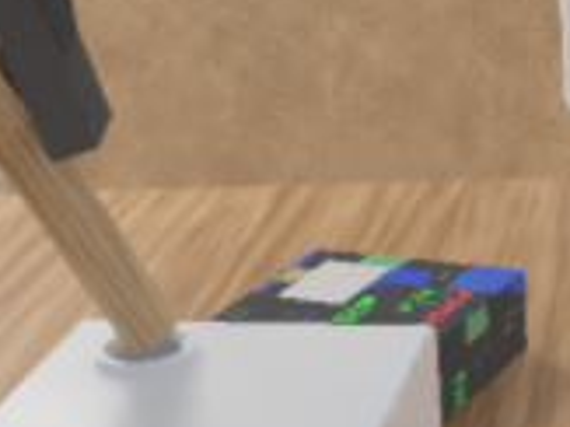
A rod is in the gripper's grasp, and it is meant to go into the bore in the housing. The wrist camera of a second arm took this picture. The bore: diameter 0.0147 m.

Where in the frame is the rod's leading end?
[152, 331]
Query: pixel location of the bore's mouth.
[145, 344]
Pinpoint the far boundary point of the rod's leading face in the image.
[149, 318]
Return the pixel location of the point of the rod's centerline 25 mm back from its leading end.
[86, 236]
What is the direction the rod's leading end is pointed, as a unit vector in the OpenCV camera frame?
[0.53, 0.73, 0.44]
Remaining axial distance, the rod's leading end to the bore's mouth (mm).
3 mm
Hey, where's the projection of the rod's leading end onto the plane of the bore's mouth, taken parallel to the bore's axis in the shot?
[154, 344]
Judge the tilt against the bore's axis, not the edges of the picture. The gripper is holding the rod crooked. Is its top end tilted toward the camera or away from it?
toward
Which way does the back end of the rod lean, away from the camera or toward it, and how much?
Toward the camera, 5 degrees.
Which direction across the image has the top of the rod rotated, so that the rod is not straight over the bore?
Left
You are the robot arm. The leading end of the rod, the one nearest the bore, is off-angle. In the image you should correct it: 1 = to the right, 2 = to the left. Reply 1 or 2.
2
